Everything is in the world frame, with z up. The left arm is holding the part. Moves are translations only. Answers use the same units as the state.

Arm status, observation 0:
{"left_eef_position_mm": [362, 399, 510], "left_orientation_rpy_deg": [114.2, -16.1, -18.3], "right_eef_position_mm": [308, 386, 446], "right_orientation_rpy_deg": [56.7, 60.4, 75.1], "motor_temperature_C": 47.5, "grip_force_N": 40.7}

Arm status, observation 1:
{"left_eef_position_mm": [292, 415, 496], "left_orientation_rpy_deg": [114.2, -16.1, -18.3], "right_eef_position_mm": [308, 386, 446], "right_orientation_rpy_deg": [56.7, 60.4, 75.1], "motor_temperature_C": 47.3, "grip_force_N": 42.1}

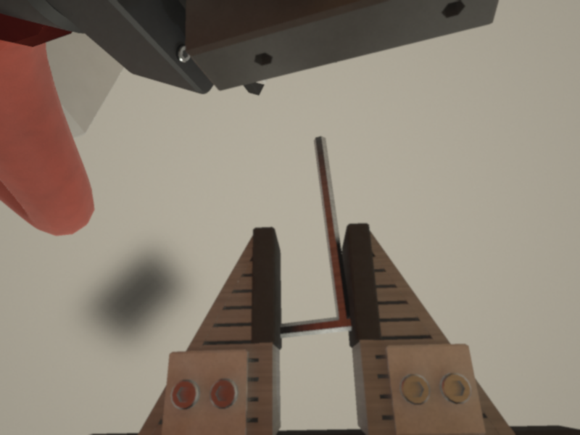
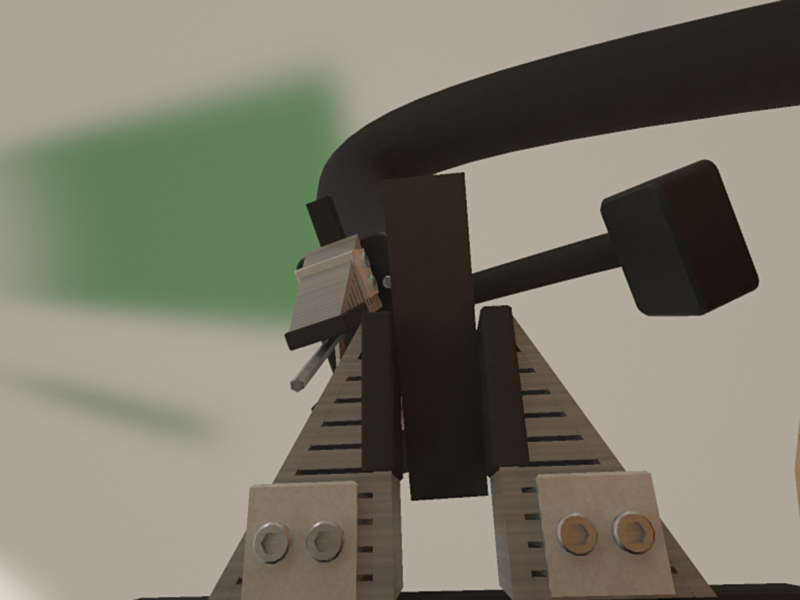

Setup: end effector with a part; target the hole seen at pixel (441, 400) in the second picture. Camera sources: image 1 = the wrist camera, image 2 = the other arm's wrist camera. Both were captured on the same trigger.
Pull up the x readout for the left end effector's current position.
292
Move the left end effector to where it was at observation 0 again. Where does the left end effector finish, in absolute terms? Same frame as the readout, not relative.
[362, 399, 510]
